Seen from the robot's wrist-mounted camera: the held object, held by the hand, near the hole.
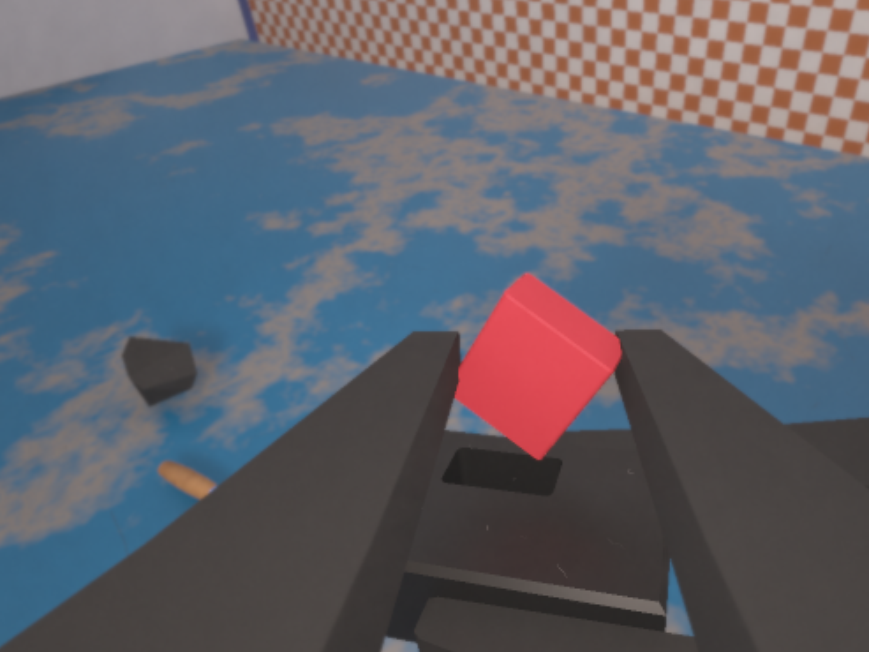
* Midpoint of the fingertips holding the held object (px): (537, 350)
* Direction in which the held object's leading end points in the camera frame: [-0.47, 0.70, 0.54]
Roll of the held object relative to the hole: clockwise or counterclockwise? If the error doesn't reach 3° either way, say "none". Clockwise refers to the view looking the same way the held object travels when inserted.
Clockwise
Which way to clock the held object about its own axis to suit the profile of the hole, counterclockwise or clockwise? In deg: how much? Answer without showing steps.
8° counterclockwise
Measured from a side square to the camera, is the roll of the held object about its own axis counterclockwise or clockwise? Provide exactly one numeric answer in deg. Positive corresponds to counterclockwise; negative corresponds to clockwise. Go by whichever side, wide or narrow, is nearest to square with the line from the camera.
-1
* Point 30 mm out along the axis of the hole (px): (486, 302)
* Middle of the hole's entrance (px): (502, 470)
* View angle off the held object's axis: 48°
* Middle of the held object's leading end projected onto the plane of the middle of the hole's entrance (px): (507, 472)
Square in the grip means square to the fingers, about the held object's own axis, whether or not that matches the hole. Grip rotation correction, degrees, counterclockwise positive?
+25°
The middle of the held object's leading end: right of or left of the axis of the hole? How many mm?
0.8 mm right
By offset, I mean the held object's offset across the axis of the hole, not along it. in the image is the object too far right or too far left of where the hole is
too far right
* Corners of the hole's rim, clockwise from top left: (458, 446), (563, 458), (552, 497), (439, 482)
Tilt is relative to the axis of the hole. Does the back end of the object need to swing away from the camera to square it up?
Yes
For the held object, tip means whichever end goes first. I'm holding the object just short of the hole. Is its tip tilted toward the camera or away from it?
Away from the camera.
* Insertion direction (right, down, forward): [0.05, 0.89, 0.45]
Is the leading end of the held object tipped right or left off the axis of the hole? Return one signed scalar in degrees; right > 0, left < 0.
-29
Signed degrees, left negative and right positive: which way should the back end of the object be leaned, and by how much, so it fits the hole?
-29°
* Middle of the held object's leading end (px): (502, 411)
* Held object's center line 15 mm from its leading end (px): (549, 345)
